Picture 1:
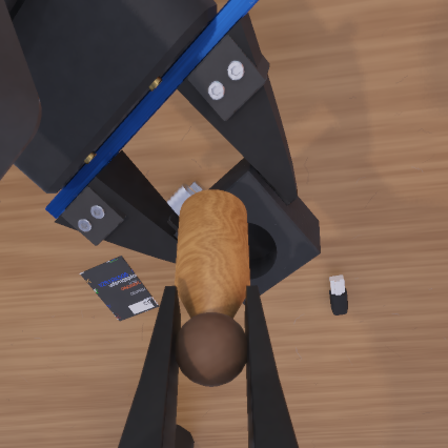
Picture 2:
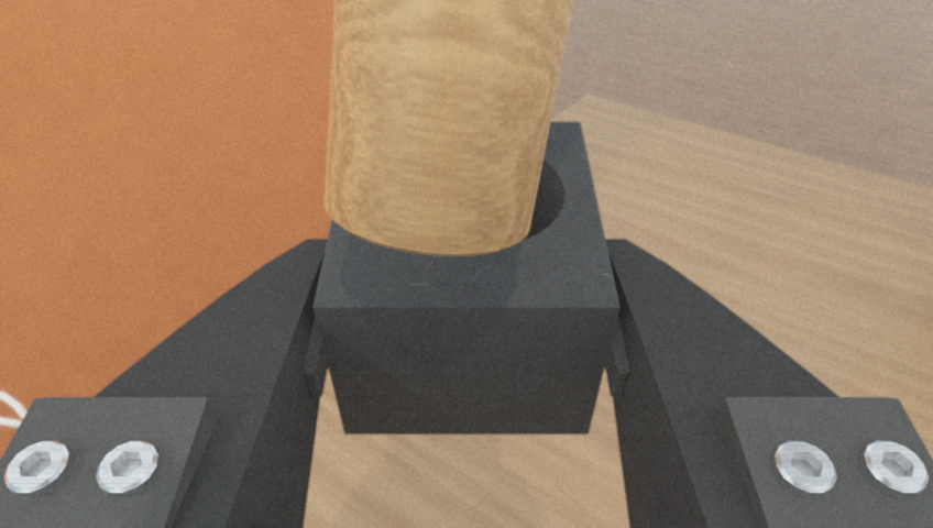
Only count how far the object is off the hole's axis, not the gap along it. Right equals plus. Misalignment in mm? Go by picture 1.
-15 mm

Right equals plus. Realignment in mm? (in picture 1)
15 mm

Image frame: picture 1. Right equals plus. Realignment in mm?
15 mm

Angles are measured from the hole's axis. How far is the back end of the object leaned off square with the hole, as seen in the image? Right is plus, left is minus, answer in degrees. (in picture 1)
13°

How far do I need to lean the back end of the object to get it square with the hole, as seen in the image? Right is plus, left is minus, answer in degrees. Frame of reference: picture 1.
-13°

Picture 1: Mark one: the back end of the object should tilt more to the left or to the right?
left

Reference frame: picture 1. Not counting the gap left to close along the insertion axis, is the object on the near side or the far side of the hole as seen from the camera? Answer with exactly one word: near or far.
near

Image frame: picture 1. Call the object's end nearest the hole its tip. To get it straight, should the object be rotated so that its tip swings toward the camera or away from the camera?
Away from the camera

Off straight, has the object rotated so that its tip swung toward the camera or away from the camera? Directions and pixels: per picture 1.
Toward the camera

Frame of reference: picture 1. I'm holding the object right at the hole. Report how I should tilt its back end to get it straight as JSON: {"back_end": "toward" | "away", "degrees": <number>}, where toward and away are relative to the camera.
{"back_end": "toward", "degrees": 18}
